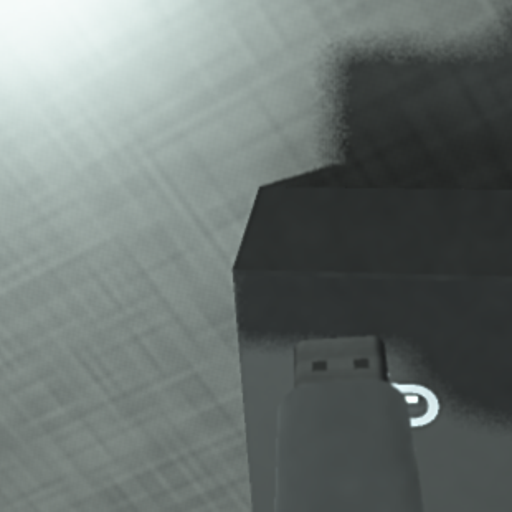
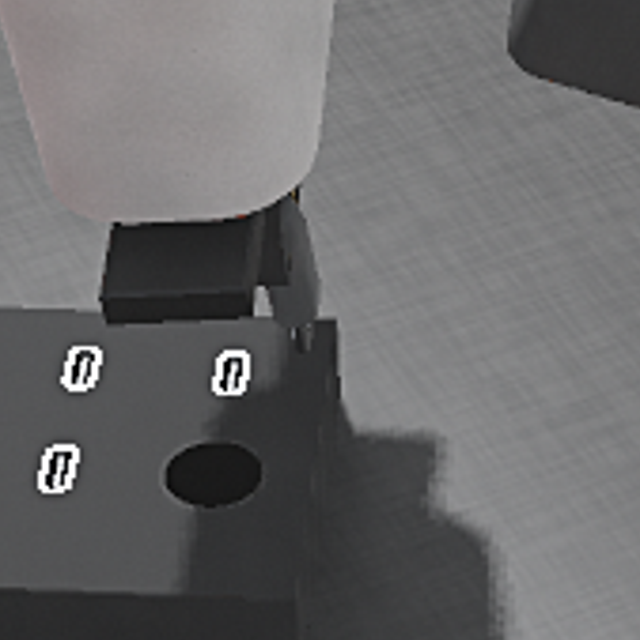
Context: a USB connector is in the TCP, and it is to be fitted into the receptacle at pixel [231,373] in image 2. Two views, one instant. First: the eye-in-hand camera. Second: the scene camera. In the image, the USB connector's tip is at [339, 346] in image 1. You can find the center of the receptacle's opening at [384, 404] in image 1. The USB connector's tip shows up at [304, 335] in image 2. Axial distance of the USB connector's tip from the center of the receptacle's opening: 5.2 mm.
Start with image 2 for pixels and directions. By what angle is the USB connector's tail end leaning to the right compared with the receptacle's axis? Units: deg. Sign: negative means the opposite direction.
-7
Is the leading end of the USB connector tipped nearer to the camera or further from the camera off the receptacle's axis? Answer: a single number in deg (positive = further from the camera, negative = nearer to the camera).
6
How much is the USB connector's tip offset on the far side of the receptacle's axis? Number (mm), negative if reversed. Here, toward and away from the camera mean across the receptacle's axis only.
2.1
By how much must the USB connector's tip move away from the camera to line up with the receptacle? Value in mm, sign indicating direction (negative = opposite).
-2.1
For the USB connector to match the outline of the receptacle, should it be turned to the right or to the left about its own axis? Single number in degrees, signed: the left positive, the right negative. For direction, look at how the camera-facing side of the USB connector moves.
1
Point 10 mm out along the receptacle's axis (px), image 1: [381, 488]
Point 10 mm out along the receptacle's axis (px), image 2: [228, 324]
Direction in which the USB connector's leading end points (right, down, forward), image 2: [0.07, 0.70, 0.71]
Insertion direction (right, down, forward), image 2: [-0.03, 0.77, 0.63]
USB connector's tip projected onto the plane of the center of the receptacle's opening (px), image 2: [305, 360]
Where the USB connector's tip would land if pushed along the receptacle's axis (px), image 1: [343, 309]
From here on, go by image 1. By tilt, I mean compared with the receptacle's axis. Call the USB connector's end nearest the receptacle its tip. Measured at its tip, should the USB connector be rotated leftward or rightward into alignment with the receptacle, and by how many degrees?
Rightward, 7°
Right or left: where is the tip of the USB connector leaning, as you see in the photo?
left
